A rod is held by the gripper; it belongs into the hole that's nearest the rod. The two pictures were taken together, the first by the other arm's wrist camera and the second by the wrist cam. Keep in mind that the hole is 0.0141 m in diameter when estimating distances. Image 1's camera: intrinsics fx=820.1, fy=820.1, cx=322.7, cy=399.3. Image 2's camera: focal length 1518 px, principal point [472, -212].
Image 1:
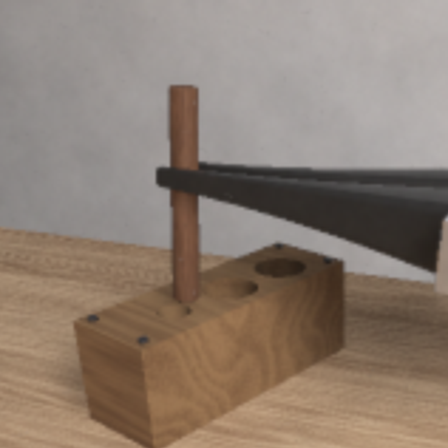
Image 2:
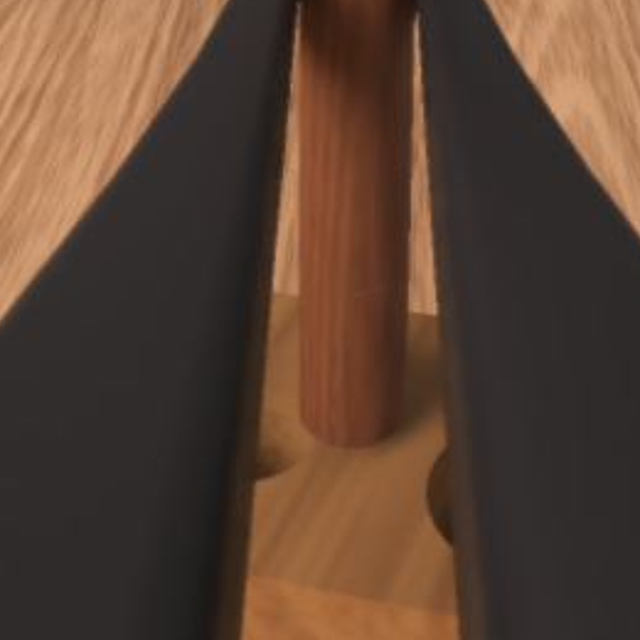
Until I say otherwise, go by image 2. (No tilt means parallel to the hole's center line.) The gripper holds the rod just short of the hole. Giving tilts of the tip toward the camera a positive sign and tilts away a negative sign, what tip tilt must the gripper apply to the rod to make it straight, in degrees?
+3°

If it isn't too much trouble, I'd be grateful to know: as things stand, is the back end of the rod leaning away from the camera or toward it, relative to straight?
Toward

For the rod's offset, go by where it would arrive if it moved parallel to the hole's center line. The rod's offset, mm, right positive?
10.6 mm

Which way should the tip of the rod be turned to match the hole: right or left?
Right

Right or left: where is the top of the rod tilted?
right

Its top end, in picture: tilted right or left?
right
